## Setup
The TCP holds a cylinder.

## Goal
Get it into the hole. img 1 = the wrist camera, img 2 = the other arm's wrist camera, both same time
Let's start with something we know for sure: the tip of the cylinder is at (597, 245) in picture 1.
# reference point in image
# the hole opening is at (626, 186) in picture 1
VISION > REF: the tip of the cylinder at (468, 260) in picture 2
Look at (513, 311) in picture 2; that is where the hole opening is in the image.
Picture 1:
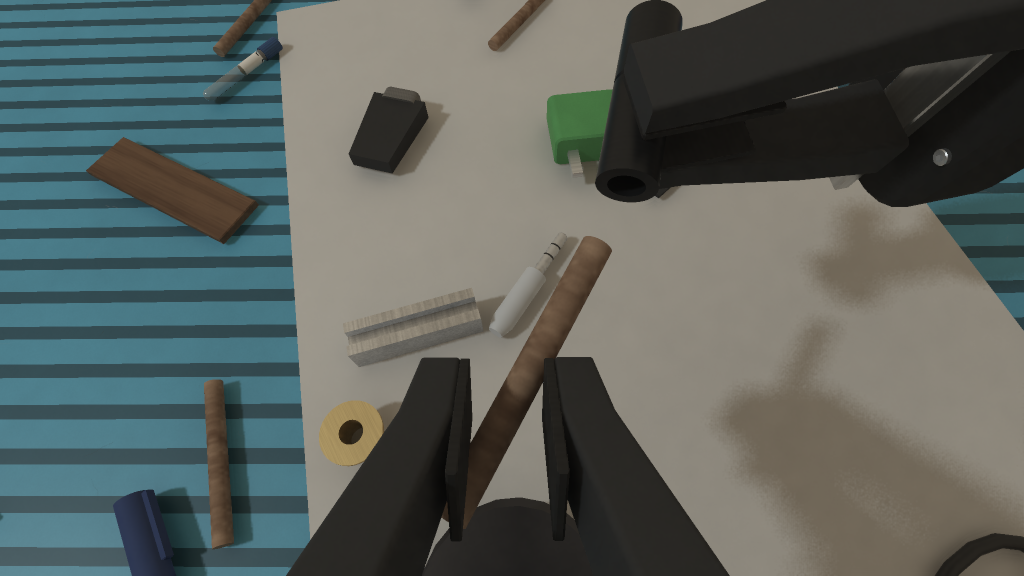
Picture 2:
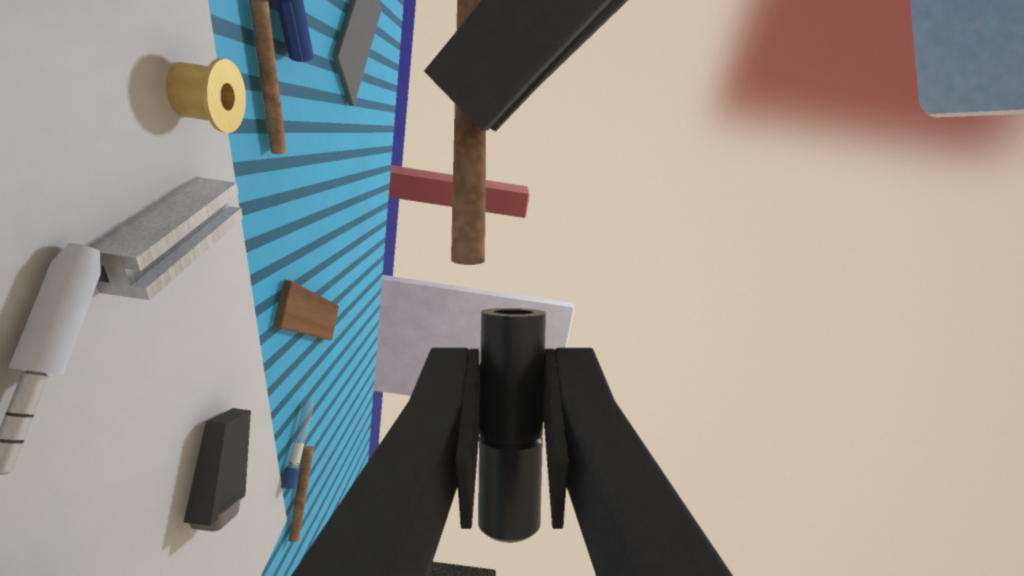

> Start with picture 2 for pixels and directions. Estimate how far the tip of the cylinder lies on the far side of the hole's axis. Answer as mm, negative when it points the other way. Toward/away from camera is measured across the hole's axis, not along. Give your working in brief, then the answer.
Picture 2: tip at (468, 260), hole at (513, 311)
Picture 1: tip at (597, 245), hole at (626, 186)
Let g be the gap along the axis, d the offset away from picture 2's camera, and s the offset to the right in picture 2
s ≈ -11.7 mm
In picture 2 it looks 12.8 mm out along the axis: 0.99 g + 0.13 d + 0.01 s = 12.8
In picture 1 it looks -5.1 mm across the axis (right is positive): -1.0 d + 0.05 s = -5.1
Solving: g = 12.5 mm, d = 4.5 mm
=> 4.5
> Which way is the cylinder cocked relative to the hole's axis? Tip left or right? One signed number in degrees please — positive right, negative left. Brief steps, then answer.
Tip at (468, 260)
50 mm back along its center line: (470, 85)
If it were straight, that would be at (470, 58)
The difference has a component of 1.9 px left
At about 3.84 px/mm, that's 1.9 / 3.84 = 0.5 mm
Its rear end leans asin(0.5 / 50) = 1° that way, so its tip points right
=> 1
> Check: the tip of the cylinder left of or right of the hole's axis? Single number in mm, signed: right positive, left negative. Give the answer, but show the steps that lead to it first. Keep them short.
Tip at (468, 260), hole at (513, 311)
Gap along the axis ≈ 12.4 mm
Pushed straight in, it lands at (467, 308)
Its miss has a component of 46.2 px left
Scale that way ≈ 3.95 px/mm
Offset = 46.2 / 3.95 = 11.7 mm
=> -11.7
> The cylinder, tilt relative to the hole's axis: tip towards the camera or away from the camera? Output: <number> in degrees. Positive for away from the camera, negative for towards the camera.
-17
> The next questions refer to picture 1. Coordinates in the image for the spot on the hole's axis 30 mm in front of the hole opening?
(608, 294)
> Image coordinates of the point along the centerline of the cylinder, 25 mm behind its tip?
(555, 323)
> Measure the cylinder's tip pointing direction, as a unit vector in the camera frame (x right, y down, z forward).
[0.48, -0.84, 0.24]
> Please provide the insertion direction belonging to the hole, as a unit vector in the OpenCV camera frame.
[0.21, -0.93, 0.31]
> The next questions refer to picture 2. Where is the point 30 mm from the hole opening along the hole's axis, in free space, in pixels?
(516, 190)
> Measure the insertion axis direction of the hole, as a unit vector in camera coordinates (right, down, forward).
[-0.02, 1.00, 0.08]
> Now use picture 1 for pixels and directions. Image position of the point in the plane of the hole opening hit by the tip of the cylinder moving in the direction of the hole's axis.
(604, 205)
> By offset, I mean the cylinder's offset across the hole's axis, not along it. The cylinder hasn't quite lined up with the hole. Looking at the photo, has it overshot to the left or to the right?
It has overshot to the left.
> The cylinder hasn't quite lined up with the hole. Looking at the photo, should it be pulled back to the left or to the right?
It should be pulled back to the right.
